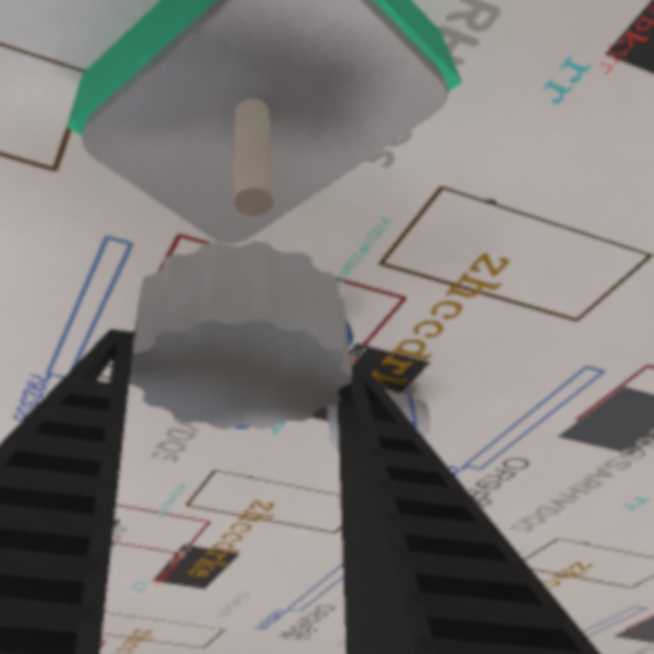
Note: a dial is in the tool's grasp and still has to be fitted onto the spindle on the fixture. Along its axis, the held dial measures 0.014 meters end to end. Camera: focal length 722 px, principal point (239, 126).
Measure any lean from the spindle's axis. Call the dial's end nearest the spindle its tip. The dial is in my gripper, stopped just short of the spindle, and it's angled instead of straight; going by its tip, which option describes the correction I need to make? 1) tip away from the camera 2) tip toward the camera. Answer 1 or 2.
1
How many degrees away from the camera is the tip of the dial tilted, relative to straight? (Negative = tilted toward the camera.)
-4°
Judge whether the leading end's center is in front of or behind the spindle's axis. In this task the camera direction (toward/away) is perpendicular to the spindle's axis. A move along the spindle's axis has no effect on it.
in front
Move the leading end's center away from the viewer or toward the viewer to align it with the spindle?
away
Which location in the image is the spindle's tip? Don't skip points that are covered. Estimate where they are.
(253, 202)
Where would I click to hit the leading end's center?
(240, 304)
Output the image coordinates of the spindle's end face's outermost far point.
(254, 216)
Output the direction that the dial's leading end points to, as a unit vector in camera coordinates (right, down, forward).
[0.02, -0.68, 0.73]
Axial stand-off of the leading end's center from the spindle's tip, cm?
2.64 cm
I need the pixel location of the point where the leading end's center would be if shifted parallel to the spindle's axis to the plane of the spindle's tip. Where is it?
(240, 196)
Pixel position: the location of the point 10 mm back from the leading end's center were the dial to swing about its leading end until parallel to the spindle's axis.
(240, 355)
